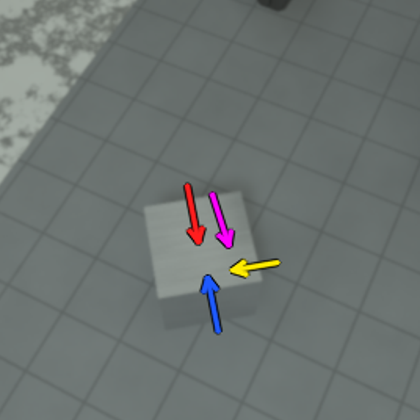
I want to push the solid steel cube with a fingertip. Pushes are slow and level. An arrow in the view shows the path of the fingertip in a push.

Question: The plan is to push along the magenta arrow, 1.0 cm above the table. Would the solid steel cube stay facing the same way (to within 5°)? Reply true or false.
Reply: false
